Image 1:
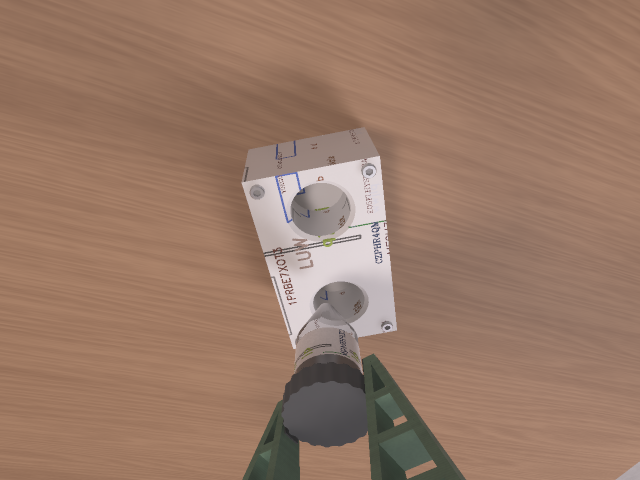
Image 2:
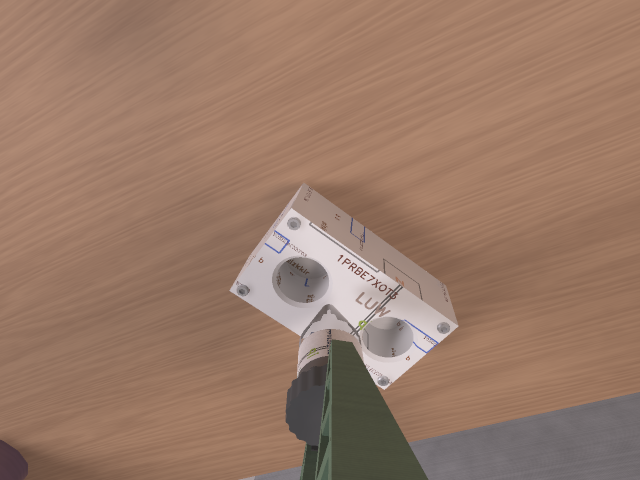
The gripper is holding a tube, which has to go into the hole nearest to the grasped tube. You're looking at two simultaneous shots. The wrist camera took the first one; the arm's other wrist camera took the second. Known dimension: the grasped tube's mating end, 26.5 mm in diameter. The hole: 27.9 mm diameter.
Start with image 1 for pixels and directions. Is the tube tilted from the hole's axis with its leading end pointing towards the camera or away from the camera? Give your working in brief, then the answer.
Leading end at (326, 308)
50 mm back along its center line: (328, 390)
If it were straight, that would be at (337, 399)
The difference has a component of 9.0 px towards the camera
At about 1.68 px/mm, that's 9.0 / 1.68 = 5.4 mm
Its back end leans asin(5.4 / 50) = 6° that way, so its leading end points away from the camera
Answer: away
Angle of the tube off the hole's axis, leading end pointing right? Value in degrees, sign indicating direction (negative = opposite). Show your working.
Leading end at (326, 308)
50 mm back along its center line: (328, 390)
If it were straight, that would be at (337, 399)
The difference has a component of 7.2 px left
At about 2.67 px/mm, that's 7.2 / 2.67 = 2.7 mm
Its back end leans asin(2.7 / 50) = 3° that way, so its leading end points right
Answer: 3
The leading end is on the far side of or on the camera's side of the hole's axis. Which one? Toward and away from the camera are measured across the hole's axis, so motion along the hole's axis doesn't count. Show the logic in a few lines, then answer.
Image 1: leading end at (326, 308), hole at (339, 304)
Image 2: leading end at (328, 309), hole at (302, 282)
Let g be the gap along the axis, d the offset away from image 1's camera, and s the offset to the right in image 1
s ≈ -6.9 mm
In image 1 it looks 1.0 mm out along the axis: 0.68 g + 0.74 d + 0.02 s = 1.0
In image 2 it looks 8.9 mm out along the axis: 0.54 g - 0.33 d + 0.77 s = 8.9
Solving: g = 17.5 mm, d = -14.5 mm
Answer: camera's side
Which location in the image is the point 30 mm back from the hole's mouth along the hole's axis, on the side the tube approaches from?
(346, 346)
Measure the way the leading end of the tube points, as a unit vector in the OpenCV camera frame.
[-0.01, -0.46, 0.89]
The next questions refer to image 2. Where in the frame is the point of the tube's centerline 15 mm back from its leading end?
(329, 330)
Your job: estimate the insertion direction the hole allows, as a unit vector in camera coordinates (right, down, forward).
[0.10, -0.43, 0.90]
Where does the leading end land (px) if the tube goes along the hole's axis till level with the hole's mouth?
(331, 290)
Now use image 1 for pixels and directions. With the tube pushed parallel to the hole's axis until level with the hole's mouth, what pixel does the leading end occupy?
(323, 285)
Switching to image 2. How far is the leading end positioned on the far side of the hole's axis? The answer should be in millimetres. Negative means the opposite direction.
0.5
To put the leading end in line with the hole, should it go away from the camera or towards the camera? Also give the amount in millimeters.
0.5 mm towards
